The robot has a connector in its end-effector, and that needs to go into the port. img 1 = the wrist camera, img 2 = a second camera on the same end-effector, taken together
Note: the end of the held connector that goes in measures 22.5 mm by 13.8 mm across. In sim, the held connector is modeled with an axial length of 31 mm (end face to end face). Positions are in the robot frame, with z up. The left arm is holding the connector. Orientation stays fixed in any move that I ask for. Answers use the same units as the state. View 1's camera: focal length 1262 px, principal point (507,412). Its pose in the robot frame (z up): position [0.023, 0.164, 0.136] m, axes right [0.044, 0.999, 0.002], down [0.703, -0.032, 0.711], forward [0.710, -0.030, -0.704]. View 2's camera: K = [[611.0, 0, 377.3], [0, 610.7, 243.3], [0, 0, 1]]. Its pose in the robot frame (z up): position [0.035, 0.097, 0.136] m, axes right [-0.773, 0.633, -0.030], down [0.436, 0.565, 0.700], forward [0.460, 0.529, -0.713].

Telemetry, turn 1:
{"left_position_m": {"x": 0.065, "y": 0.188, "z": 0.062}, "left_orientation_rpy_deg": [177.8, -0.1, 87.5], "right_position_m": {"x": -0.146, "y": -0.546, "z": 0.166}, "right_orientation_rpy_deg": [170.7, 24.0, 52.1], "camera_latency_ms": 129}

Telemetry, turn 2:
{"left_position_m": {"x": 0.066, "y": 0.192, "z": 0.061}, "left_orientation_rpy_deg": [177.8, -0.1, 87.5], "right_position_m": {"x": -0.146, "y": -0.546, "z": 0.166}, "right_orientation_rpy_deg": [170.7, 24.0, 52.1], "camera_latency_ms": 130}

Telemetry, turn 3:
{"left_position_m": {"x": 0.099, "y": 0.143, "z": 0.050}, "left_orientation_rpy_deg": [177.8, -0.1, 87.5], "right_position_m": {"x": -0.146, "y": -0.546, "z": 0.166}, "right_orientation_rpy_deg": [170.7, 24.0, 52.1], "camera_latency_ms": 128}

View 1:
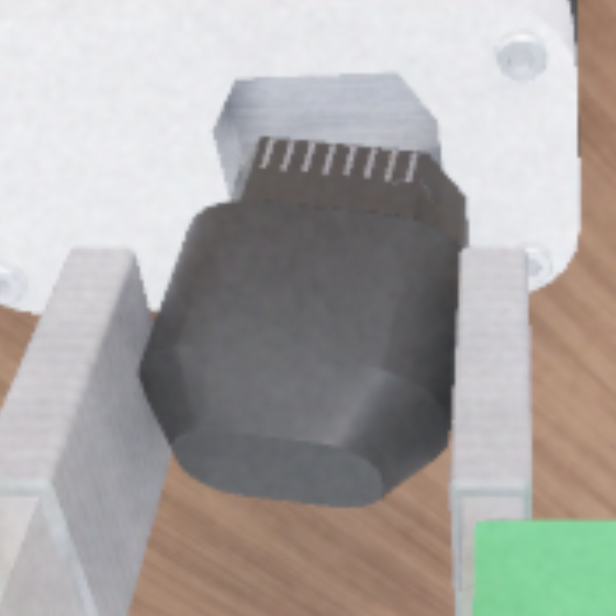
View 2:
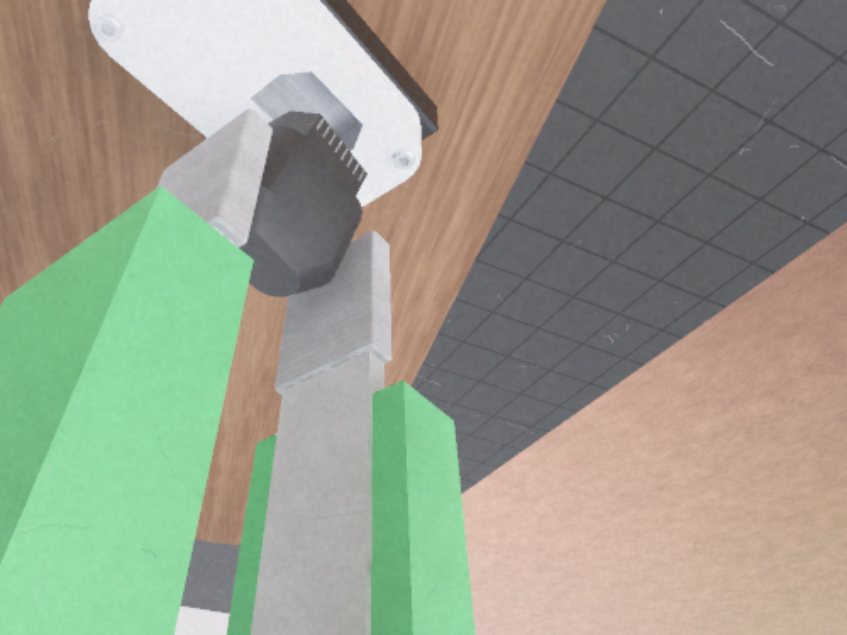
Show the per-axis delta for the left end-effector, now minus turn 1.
{"x": 0.034, "y": -0.045, "z": -0.012}

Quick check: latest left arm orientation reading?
[177.8, -0.1, 87.5]

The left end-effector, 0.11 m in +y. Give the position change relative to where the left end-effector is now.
{"x": 0.000, "y": 0.110, "z": 0.000}
